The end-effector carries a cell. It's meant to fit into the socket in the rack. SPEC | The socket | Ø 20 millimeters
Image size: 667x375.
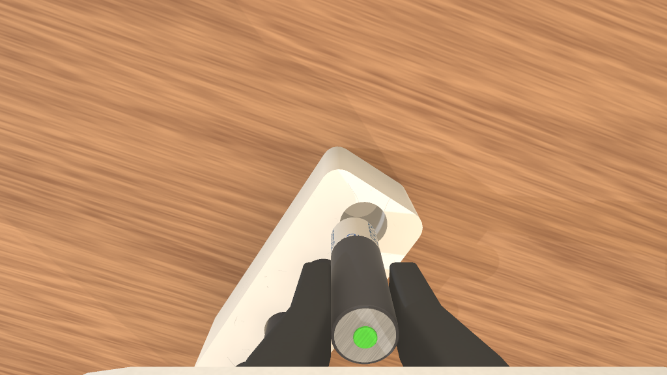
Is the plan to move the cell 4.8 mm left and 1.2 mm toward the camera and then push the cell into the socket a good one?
No. That move goes the wrong way. Move the cell 4.8 mm right and 1.2 mm toward the camera. Then slide it straight in.
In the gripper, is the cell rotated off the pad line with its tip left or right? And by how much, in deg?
0°
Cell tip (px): (353, 238)
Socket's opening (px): (363, 224)
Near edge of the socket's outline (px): (360, 202)
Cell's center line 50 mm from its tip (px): (361, 305)
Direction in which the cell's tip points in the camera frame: [0.00, -0.29, 0.96]
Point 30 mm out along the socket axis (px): (369, 255)
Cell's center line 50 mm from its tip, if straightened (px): (361, 305)
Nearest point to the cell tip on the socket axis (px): (365, 234)
